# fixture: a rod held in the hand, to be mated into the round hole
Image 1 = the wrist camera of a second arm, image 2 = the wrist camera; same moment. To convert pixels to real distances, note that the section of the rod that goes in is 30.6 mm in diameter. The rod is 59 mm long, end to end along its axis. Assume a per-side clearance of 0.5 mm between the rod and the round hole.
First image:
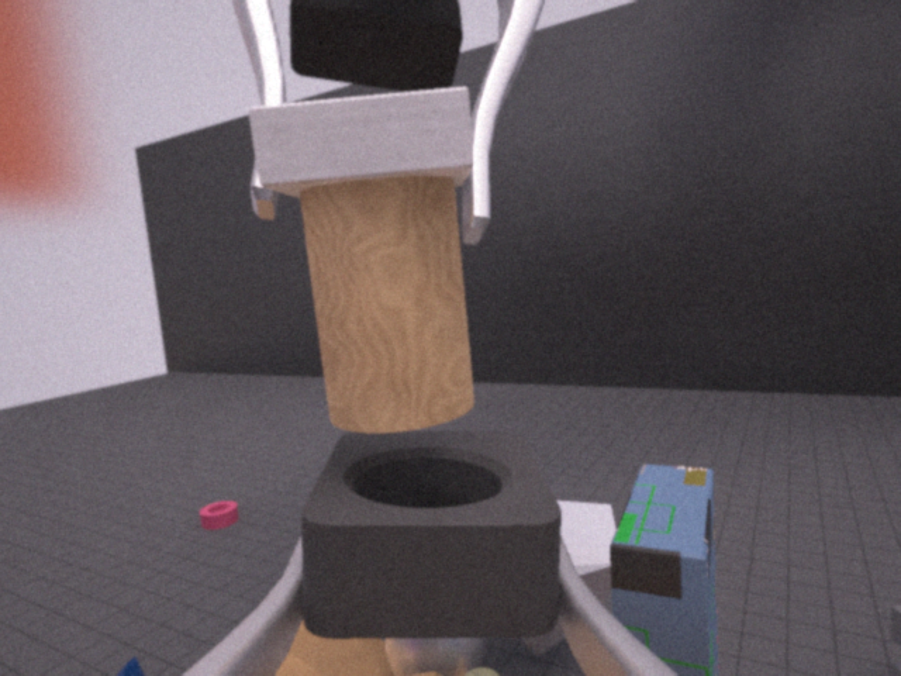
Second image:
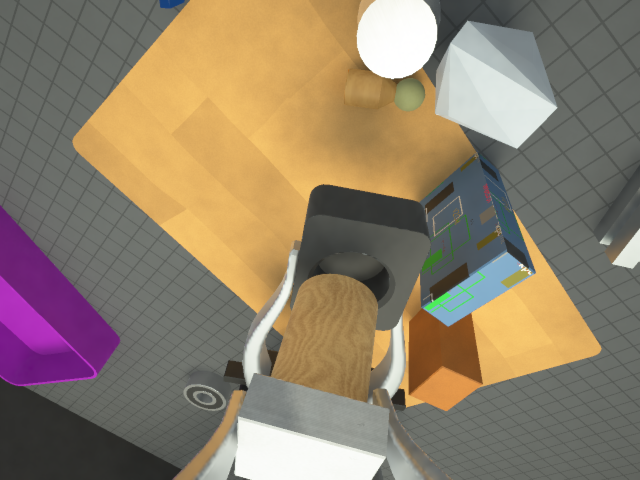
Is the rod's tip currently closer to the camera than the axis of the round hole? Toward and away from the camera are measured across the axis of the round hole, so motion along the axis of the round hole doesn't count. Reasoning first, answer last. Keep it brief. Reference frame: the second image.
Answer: The second image: tip at (336, 303), round hole at (350, 285)
The first image: tip at (402, 408), round hole at (428, 473)
Let g be the gap along the axis, d the offset away from the second image's camera, and s the offset to the right in the second image
s ≈ -5.0 mm
In the second image it looks 6.9 mm out along the axis: 0.7 g + 0.72 d + 0.02 s = 6.9
In the first image it looks 13.5 mm out along the axis: 0.94 g - 0.34 d + 0.06 s = 13.5
Solving: g = 13.5 mm, d = -3.4 mm
Final answer: Yes
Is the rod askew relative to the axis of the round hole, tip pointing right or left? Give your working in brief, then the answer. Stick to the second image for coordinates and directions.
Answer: Tip at (336, 303)
50 mm back along its center line: (308, 433)
If it were straight, that would be at (328, 434)
The difference has a component of 20.0 px left
At about 3.54 px/mm, that's 20.0 / 3.54 = 5.6 mm
Its rear end leans asin(5.6 / 50) = 6° that way, so its tip points right
Final answer: Right
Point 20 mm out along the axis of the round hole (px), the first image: (428, 381)
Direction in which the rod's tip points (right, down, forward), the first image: [0.09, 0.98, 0.17]
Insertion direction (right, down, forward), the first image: [-0.01, 0.99, 0.13]
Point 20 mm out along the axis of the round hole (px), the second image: (349, 323)
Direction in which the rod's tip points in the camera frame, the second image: [0.19, -0.62, 0.76]
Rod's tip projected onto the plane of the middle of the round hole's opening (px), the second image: (338, 278)
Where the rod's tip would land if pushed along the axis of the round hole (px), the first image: (402, 469)
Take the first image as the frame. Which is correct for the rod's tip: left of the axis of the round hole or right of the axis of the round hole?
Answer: Left
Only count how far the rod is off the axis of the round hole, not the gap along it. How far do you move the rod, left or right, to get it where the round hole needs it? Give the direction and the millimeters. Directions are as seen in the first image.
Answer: 5.5 mm right
